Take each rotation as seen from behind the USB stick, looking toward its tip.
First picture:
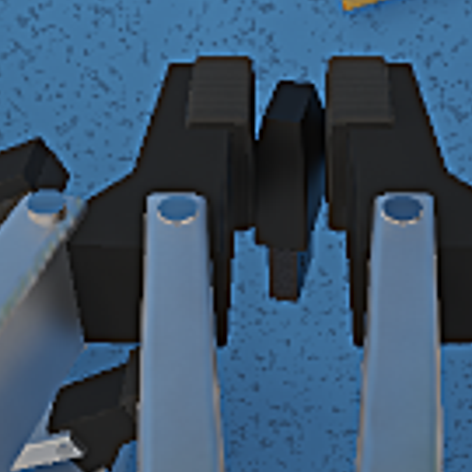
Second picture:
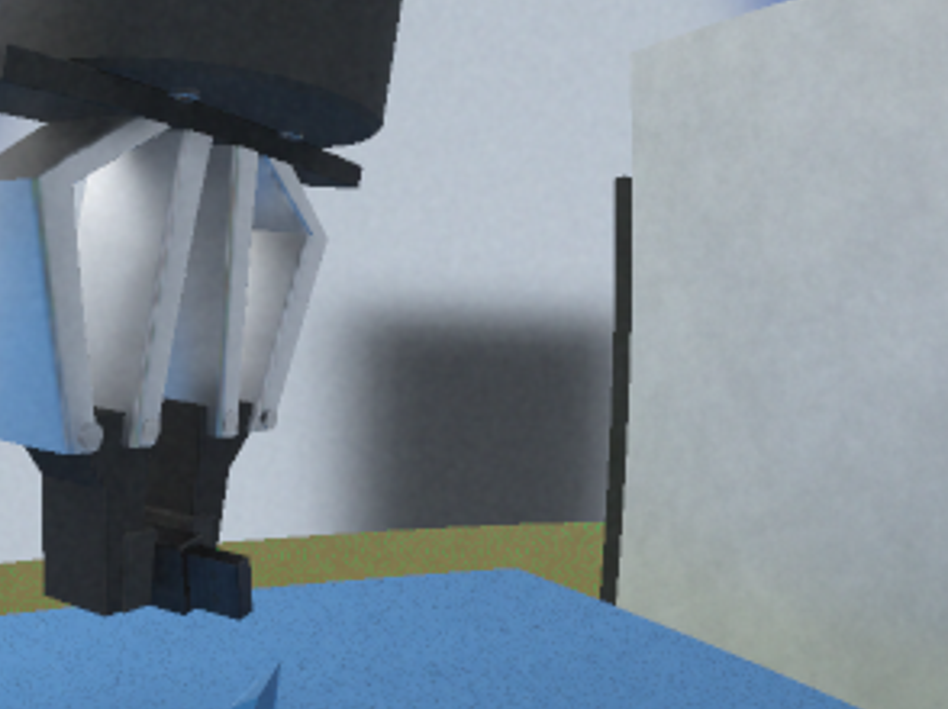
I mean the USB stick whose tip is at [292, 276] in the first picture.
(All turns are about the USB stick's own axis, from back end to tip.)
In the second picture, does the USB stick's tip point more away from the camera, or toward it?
toward
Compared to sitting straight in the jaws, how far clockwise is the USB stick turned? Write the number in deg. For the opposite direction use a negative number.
13
